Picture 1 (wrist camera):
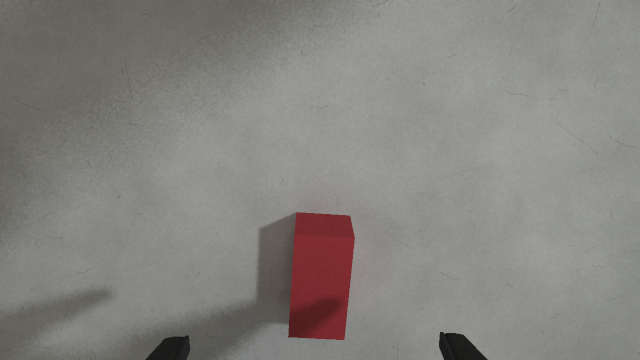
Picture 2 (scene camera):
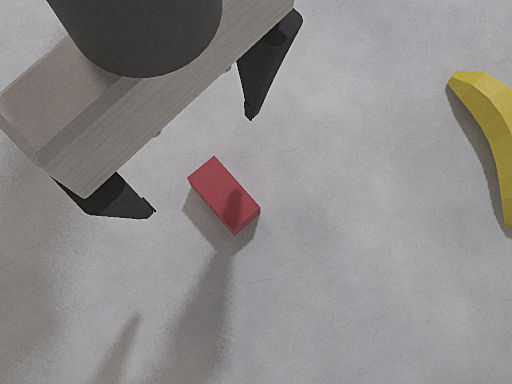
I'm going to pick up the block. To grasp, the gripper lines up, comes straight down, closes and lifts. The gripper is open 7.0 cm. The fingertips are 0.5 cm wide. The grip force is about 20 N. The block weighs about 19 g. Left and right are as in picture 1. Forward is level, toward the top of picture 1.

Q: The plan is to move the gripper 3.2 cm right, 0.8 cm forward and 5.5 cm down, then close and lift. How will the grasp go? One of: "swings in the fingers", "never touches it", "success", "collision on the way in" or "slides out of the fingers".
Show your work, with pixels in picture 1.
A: Open fingertips: (306, 235) and (486, 234)
Their height above the table: 1.2 cm
Way in: a finger hits the block at (304, 240).
Answer: collision on the way in
